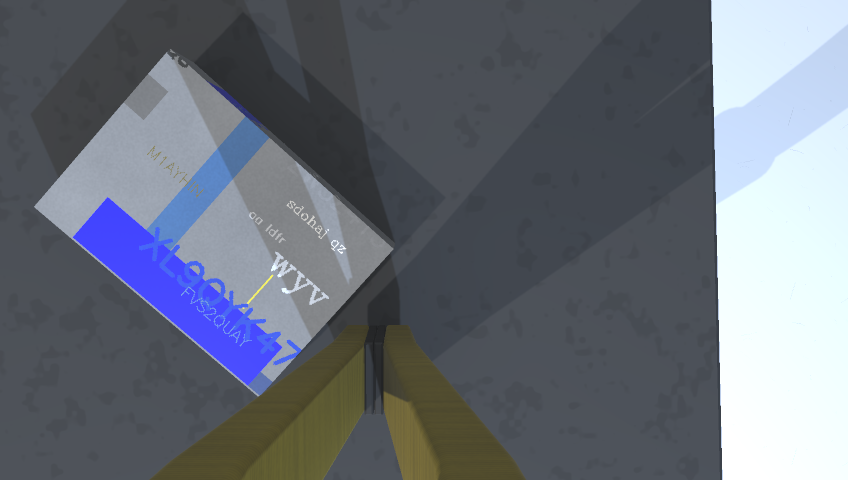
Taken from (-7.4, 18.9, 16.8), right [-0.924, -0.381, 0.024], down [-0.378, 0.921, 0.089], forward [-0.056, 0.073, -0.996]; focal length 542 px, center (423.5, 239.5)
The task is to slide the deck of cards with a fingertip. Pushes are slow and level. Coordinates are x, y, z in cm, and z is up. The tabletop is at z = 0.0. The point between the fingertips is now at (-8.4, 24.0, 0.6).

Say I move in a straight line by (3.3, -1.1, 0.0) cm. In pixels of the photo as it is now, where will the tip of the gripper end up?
(291, 284)

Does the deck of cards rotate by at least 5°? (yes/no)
no

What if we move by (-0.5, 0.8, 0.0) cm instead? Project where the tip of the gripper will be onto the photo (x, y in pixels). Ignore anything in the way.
(382, 387)

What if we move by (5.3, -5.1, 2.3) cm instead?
(253, 124)

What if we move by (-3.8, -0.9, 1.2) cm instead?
(511, 389)
